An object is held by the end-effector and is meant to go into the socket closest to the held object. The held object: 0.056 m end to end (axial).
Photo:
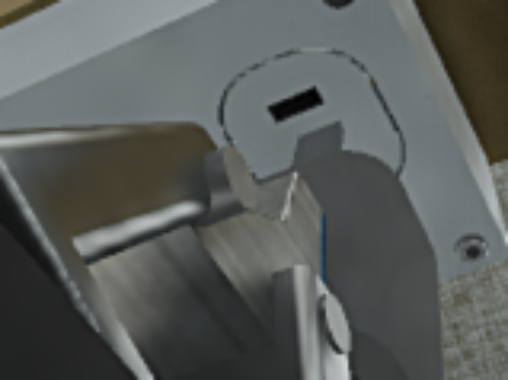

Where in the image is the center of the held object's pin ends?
(340, 169)

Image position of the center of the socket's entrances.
(314, 136)

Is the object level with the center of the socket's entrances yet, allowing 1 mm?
no

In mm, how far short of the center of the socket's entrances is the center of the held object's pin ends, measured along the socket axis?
12.7 mm

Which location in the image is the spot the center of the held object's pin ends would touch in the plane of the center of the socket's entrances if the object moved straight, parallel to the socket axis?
(337, 119)

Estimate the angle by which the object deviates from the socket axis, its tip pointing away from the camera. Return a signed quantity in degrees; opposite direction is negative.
10

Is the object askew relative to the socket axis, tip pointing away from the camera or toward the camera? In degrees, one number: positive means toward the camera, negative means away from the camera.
-10

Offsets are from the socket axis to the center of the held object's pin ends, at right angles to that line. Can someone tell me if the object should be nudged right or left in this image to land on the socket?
It should be nudged left.

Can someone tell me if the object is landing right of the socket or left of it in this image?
It's landing right of it.

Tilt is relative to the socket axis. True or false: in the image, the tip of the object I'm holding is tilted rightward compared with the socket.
True

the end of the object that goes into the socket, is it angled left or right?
right

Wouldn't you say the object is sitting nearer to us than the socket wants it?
Yes

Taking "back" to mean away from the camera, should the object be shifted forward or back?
back

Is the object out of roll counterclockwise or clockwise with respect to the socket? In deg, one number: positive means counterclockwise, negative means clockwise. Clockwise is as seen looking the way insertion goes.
0

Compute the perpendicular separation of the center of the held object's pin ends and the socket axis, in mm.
4.8

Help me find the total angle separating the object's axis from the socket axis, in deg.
12
